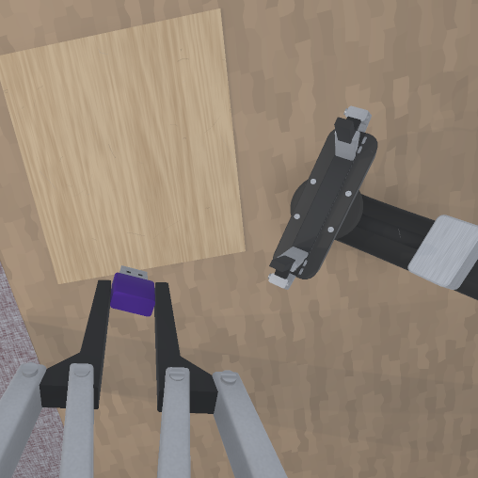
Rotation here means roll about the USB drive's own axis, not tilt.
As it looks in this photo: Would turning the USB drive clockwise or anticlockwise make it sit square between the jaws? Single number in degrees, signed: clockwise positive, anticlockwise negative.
-13
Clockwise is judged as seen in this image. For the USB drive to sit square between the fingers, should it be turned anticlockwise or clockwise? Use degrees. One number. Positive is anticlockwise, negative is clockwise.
+13
